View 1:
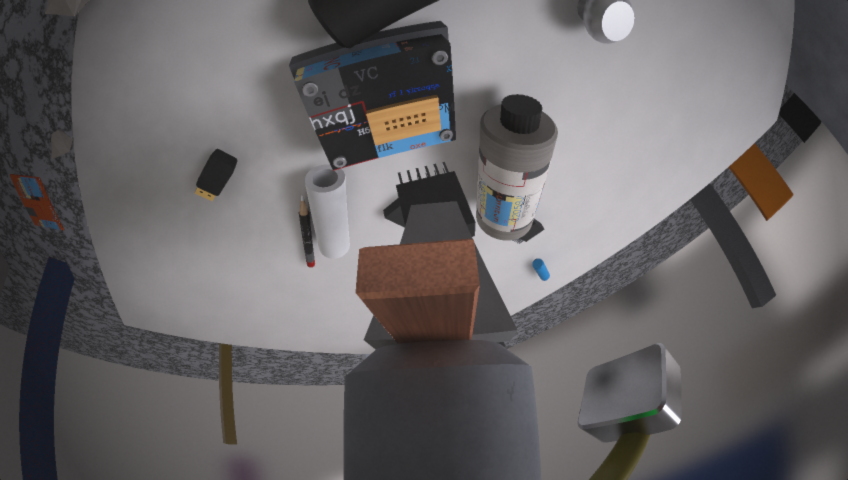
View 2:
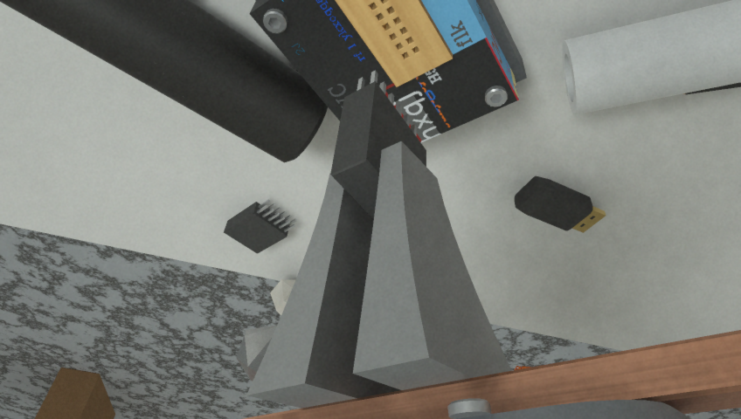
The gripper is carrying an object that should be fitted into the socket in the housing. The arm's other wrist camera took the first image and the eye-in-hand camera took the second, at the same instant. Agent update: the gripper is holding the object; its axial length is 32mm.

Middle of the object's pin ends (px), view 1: [421, 171]
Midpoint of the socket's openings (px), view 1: [405, 121]
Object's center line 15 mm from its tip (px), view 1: [430, 199]
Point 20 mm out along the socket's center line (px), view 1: [414, 147]
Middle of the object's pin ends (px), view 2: [388, 103]
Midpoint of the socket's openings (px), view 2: [395, 29]
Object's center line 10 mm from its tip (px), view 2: [386, 130]
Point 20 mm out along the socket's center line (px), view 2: [391, 68]
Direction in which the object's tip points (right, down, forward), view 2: [0.08, -0.74, 0.66]
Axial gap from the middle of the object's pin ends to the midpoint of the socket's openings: 35.2 mm
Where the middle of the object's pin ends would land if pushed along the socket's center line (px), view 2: [395, 29]
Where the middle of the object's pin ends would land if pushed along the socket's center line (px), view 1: [405, 121]

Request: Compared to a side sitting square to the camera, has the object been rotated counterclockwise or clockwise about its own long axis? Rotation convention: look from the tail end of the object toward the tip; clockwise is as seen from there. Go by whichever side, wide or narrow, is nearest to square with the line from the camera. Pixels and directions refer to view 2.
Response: Counterclockwise
